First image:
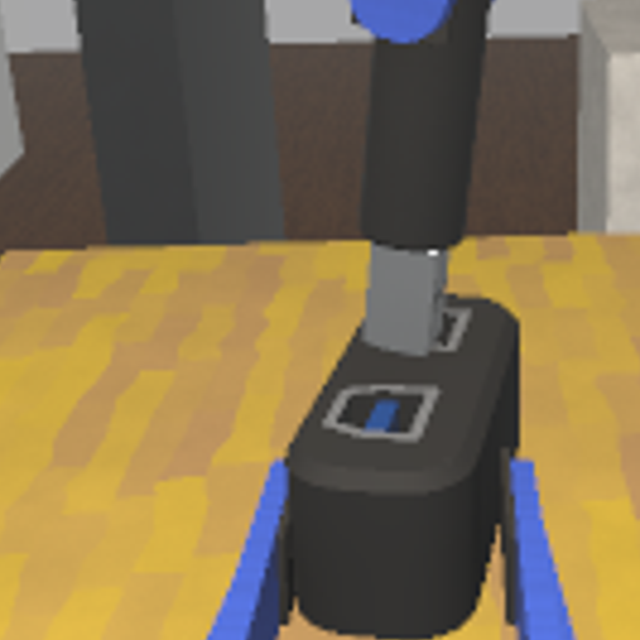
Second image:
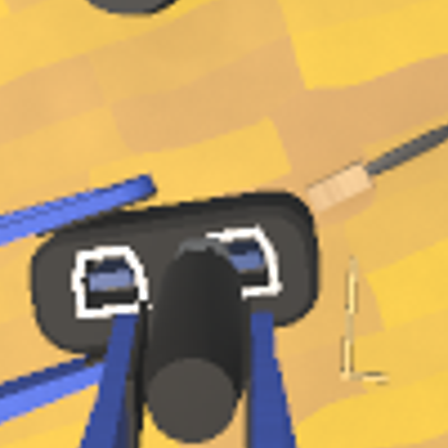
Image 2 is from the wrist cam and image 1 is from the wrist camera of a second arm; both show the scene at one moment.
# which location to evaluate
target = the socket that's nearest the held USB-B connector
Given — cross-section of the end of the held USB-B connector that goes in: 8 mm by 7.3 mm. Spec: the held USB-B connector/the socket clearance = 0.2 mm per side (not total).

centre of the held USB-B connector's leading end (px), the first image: [401, 338]
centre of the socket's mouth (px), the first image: [420, 327]
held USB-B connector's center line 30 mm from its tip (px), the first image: [427, 67]
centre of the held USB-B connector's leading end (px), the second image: [203, 262]
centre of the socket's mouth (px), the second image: [239, 263]
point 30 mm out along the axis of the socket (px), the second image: [221, 313]
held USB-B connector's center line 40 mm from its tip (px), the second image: [194, 367]
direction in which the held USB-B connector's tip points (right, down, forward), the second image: [0.01, -0.19, 0.98]
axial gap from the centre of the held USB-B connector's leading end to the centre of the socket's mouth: 0.9 mm
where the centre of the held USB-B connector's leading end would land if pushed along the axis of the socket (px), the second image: [204, 261]
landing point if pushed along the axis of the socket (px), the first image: [401, 346]
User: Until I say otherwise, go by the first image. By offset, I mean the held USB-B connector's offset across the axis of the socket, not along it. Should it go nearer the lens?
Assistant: No
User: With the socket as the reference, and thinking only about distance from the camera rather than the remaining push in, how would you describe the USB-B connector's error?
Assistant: Closer to the camera than the target
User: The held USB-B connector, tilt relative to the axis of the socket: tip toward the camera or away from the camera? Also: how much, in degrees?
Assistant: toward, 2.0°
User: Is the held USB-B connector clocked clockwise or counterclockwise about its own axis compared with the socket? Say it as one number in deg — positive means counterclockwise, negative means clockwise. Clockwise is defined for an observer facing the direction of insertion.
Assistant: -1.2
